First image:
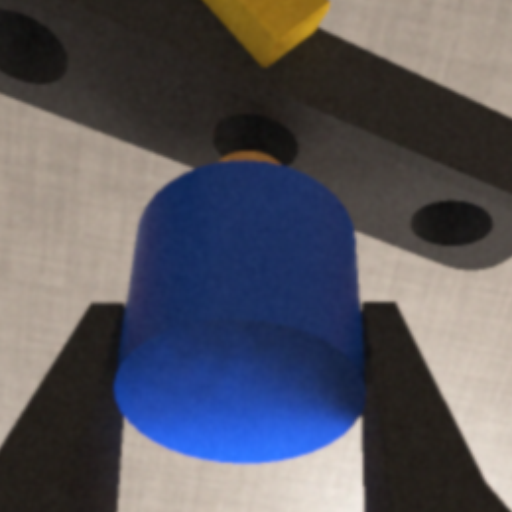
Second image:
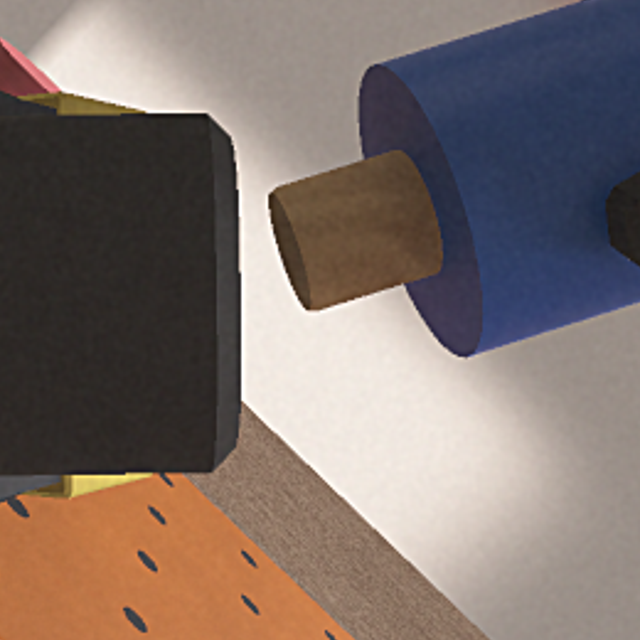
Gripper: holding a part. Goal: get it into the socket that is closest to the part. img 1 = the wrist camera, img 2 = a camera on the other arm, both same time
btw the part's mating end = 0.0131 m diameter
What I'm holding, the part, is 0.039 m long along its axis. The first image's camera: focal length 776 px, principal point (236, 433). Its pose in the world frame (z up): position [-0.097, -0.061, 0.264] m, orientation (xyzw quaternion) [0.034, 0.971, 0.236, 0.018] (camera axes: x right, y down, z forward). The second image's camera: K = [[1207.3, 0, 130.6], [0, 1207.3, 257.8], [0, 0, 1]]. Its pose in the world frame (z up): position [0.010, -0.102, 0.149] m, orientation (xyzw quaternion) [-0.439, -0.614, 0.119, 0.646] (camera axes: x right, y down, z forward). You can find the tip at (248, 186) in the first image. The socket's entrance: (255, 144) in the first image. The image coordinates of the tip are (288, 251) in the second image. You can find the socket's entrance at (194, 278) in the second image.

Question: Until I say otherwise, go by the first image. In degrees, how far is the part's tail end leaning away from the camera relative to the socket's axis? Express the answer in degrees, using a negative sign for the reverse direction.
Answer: -16
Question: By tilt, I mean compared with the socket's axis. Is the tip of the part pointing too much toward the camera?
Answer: No
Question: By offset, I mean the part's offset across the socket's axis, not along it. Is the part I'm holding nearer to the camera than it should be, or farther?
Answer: It's nearer than it should be.
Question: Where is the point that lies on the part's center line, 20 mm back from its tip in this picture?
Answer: (244, 285)
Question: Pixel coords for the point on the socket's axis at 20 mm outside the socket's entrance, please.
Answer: (232, 256)
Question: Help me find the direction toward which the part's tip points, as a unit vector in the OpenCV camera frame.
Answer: [0.04, -0.85, 0.53]
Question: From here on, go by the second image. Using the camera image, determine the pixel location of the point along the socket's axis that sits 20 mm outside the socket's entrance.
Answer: (393, 276)
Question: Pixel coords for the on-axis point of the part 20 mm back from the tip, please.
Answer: (477, 192)
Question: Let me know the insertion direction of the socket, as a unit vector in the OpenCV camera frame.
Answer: [-1.00, 0.01, 0.00]
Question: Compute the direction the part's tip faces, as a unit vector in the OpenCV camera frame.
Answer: [-0.95, 0.30, -0.04]
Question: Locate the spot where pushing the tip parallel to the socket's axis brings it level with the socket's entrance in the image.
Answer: (194, 252)
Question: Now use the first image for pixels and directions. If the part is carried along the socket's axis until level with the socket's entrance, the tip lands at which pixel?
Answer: (258, 134)
